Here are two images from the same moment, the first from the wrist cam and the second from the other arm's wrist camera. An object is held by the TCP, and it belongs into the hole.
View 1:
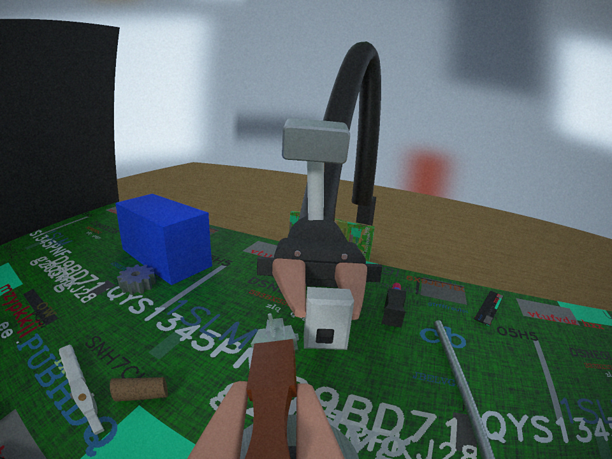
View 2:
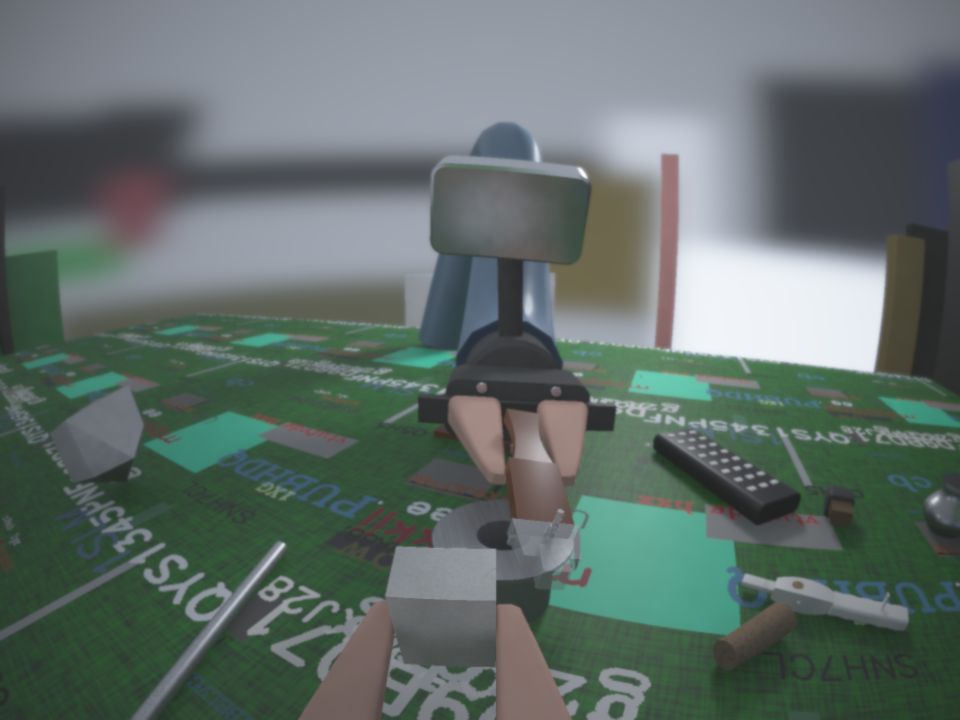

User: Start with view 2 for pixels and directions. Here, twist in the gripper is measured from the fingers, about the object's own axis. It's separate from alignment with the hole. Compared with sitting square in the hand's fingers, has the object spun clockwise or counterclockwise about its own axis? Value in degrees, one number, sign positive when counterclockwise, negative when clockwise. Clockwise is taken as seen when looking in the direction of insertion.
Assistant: +9
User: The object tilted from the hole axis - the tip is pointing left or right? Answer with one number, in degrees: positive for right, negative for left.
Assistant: +3
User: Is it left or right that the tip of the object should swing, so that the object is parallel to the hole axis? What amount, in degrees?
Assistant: left, 3°
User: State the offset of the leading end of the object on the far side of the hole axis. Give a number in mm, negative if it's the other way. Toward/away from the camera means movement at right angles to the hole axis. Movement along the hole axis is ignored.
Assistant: -4
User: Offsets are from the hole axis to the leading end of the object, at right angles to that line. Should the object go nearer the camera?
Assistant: No
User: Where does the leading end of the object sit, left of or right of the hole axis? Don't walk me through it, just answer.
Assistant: right
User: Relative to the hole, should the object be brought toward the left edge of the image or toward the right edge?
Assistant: It should be brought toward the left edge.
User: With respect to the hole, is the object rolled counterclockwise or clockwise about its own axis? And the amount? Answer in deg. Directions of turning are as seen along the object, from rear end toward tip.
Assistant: counterclockwise, 12°
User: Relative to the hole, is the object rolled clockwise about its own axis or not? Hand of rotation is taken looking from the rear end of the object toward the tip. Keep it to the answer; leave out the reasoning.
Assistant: no
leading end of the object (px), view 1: (276, 325)
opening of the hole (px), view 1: (324, 336)
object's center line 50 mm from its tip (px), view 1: (271, 399)
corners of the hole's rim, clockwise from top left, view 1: (316, 328), (334, 329), (332, 343), (315, 343)
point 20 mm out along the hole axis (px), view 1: (328, 360)
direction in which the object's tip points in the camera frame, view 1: [-0.08, -0.21, 0.98]
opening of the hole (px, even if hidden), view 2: (456, 594)
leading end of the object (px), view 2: (553, 580)
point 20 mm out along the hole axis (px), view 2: (460, 538)
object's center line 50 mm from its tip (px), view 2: (530, 462)
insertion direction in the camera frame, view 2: [0.00, 0.40, -0.92]
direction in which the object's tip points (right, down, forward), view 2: [0.05, 0.40, -0.92]
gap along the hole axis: 0 mm
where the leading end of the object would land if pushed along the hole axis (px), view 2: (553, 581)
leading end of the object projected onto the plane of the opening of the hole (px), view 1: (276, 324)
